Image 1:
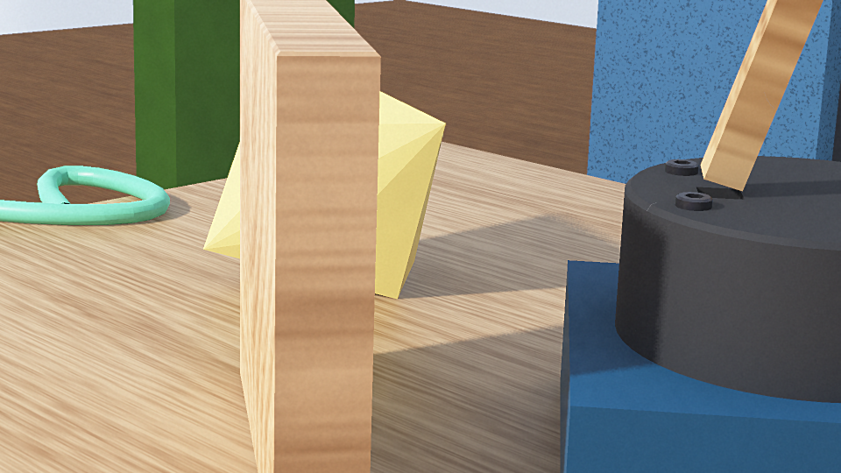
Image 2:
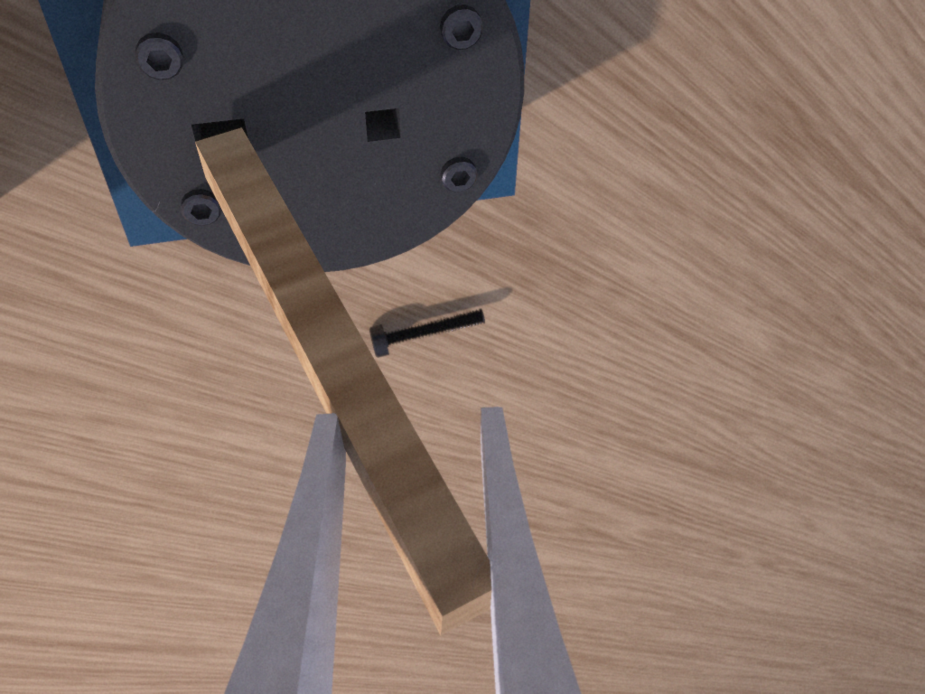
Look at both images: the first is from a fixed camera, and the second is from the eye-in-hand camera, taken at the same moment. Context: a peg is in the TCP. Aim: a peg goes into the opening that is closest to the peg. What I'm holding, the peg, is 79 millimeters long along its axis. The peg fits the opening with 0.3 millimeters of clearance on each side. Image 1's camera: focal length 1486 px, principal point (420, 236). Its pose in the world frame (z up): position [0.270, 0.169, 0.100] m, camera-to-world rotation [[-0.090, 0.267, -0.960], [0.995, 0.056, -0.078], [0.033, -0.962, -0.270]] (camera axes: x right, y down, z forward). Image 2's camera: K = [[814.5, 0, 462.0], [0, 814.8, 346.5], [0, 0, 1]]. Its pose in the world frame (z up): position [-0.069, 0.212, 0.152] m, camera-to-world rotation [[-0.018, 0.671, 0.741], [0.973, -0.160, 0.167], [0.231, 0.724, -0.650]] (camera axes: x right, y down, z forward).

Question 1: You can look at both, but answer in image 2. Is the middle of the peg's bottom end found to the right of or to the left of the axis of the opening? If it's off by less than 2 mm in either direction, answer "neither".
neither
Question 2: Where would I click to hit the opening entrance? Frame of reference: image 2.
(222, 143)
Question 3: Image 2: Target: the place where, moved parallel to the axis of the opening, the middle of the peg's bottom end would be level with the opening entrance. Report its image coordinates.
(222, 142)
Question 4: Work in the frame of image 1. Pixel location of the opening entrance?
(720, 193)
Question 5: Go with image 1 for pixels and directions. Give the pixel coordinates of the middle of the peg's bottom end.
(721, 177)
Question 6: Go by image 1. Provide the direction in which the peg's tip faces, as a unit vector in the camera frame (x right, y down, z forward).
[-0.29, 0.87, 0.40]
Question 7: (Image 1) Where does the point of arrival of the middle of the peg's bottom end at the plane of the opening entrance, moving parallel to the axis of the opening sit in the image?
(719, 192)
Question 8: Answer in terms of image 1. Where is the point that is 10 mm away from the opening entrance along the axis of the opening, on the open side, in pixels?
(724, 139)
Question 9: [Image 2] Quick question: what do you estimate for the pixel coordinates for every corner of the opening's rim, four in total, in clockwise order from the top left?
(191, 124), (244, 118), (252, 161), (202, 167)
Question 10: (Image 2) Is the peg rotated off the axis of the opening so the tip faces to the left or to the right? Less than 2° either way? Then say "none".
left
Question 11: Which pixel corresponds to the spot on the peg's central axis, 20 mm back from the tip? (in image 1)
(763, 77)
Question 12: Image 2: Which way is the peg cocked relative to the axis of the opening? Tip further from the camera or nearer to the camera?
nearer
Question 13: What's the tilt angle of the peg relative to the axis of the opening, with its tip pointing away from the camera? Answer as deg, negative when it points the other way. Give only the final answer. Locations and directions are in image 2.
-6
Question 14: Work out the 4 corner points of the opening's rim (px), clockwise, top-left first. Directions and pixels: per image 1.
(695, 186), (739, 189), (744, 199), (699, 197)
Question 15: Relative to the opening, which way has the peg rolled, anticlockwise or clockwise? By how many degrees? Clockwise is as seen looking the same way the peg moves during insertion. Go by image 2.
1° anticlockwise
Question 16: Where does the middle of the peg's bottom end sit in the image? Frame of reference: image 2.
(223, 153)
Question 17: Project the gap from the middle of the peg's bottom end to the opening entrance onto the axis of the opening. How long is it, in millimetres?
2.8 mm
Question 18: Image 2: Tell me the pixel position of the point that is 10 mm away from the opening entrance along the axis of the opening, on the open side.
(225, 181)
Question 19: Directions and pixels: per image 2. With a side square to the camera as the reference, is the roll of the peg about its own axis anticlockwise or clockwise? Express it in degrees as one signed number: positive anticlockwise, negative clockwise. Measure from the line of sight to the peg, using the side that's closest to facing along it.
-11
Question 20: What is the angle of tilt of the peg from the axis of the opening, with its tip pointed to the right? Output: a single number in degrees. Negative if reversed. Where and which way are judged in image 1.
-16
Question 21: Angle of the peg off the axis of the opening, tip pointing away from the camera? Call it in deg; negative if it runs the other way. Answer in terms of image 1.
6
